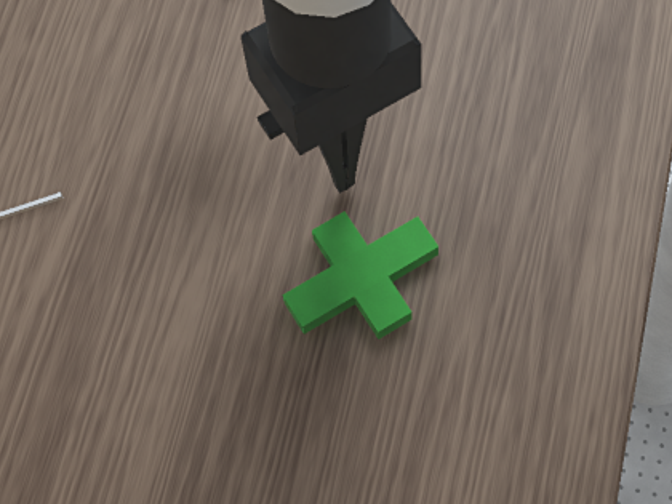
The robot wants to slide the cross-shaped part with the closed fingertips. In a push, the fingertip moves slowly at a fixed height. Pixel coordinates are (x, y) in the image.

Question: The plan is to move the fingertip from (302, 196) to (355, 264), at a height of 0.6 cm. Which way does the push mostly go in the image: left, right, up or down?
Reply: down

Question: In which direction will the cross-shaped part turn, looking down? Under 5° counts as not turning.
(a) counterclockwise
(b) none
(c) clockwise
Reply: b
